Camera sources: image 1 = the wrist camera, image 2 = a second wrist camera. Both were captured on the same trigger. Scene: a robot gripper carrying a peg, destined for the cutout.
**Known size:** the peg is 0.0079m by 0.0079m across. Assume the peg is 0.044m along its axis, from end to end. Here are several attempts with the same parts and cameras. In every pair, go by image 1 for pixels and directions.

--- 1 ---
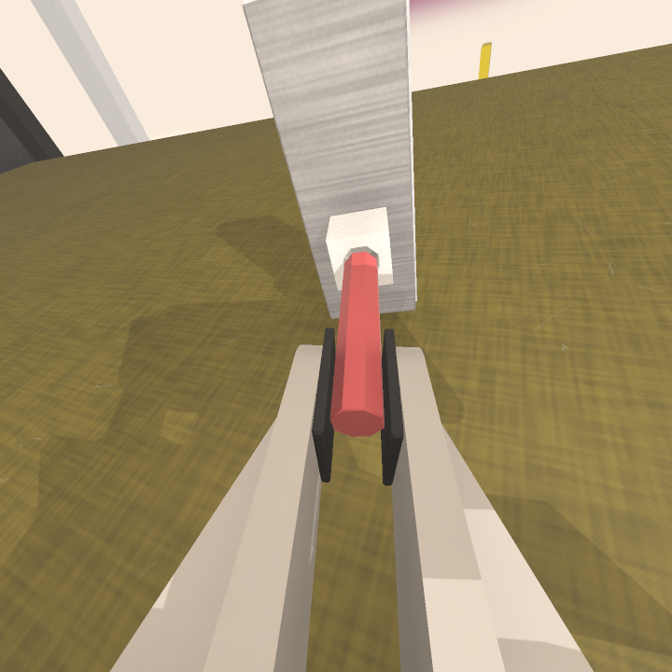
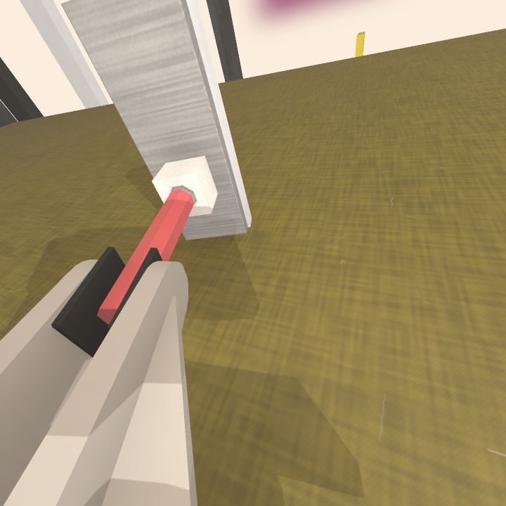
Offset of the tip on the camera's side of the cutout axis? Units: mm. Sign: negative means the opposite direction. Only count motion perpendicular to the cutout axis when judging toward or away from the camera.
0.0
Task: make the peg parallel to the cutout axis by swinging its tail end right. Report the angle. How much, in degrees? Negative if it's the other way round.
0
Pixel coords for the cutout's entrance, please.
[361, 263]
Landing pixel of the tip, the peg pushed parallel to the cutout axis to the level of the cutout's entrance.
[361, 263]

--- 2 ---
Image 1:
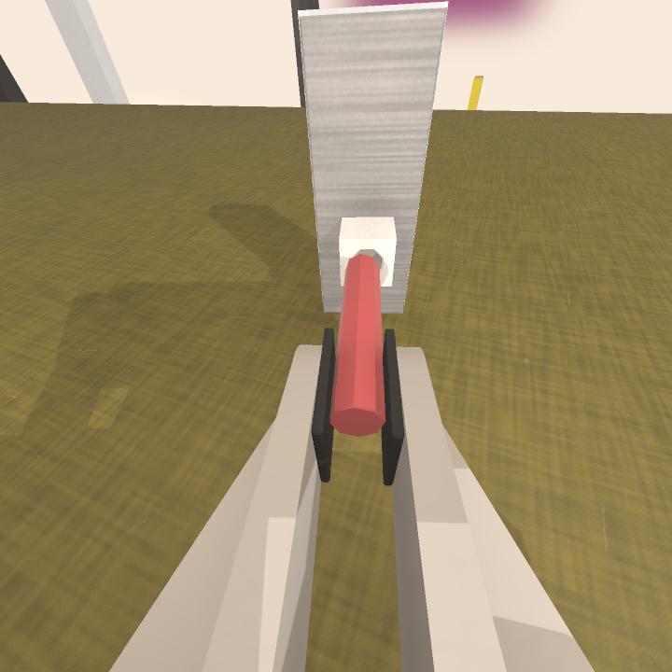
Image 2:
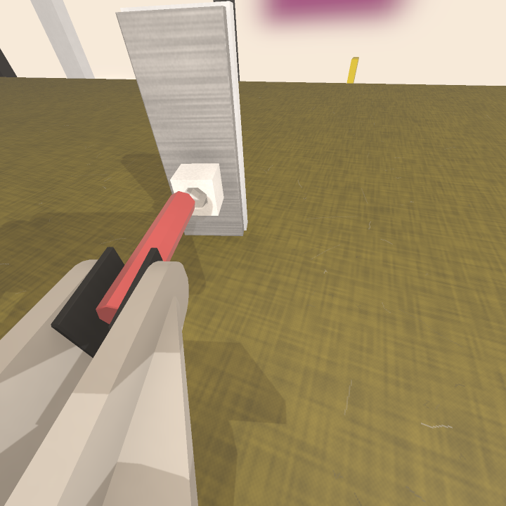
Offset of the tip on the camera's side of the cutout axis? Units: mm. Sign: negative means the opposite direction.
3.9
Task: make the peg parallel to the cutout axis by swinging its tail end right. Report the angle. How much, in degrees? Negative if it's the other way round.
0
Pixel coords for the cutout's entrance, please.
[366, 264]
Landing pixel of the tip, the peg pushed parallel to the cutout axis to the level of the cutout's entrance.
[362, 251]

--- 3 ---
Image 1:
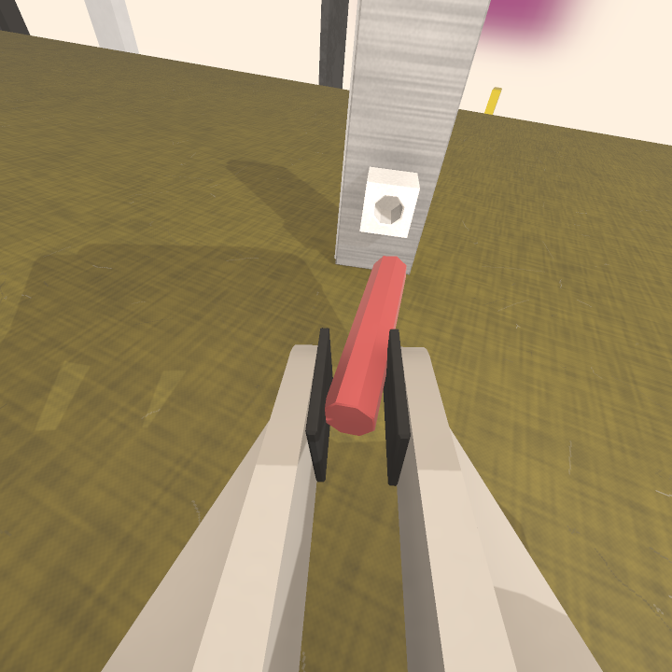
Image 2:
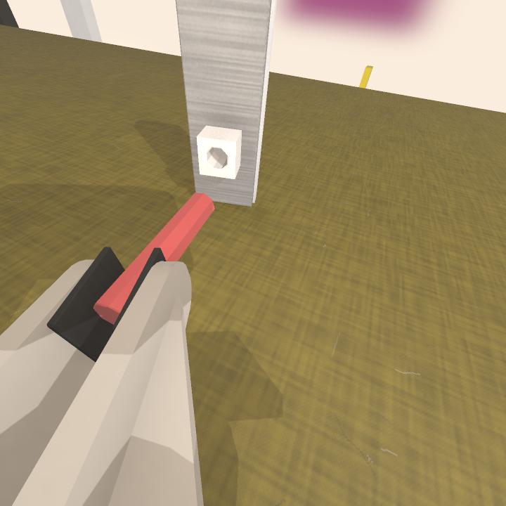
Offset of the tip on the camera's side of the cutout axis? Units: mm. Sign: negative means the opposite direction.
-3.9
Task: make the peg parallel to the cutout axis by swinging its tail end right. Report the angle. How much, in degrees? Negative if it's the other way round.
8
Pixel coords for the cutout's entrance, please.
[388, 211]
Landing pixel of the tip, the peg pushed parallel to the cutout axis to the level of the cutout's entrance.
[390, 223]

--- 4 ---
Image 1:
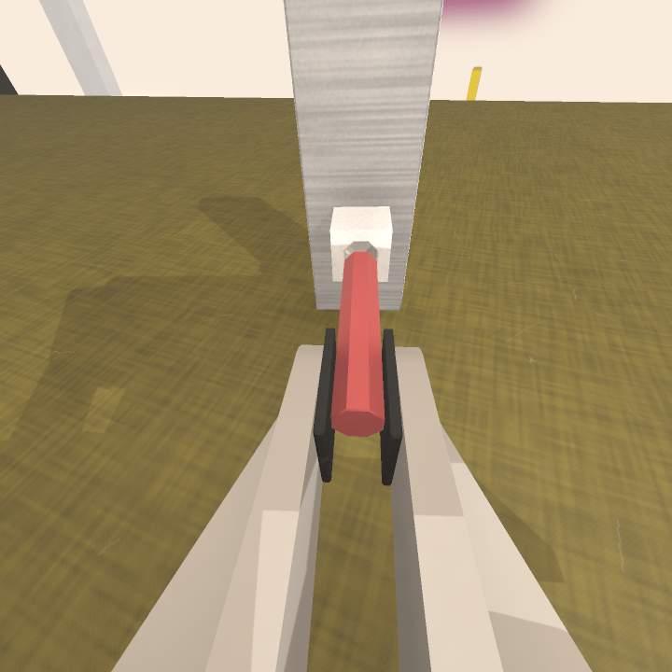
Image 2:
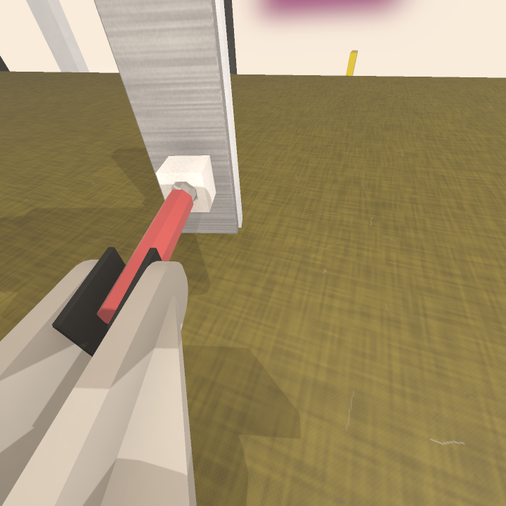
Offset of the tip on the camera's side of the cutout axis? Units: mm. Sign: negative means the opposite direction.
0.0
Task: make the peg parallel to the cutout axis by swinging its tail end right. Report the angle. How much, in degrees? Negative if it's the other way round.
0
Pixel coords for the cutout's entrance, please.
[360, 257]
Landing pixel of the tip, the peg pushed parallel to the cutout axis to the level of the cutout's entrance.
[360, 257]

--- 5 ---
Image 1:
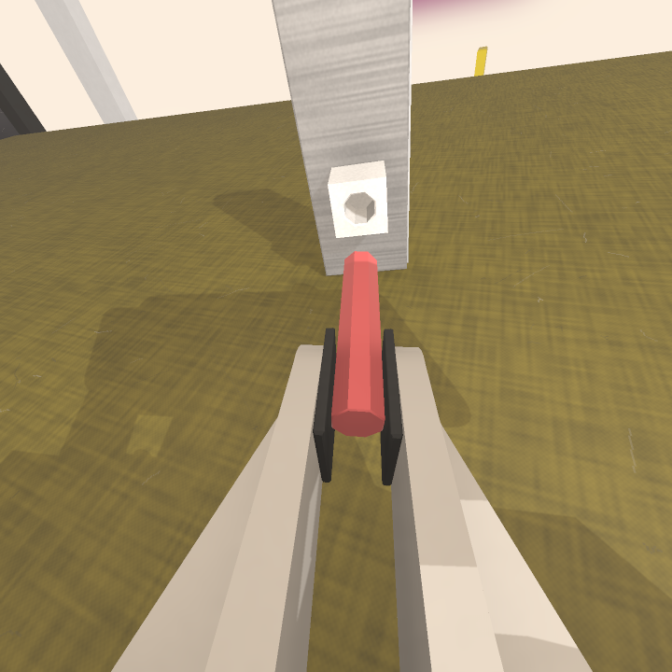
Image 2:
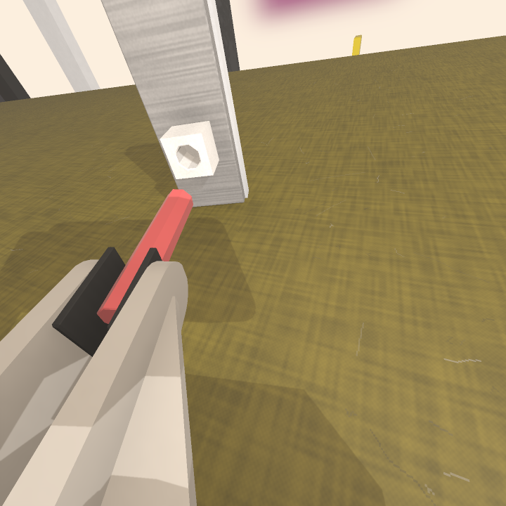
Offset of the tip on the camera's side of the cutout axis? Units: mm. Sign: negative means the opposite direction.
-6.7
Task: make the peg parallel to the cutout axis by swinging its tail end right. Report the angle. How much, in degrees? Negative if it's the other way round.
0
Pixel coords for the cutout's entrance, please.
[359, 209]
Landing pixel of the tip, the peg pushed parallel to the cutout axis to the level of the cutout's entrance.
[360, 232]
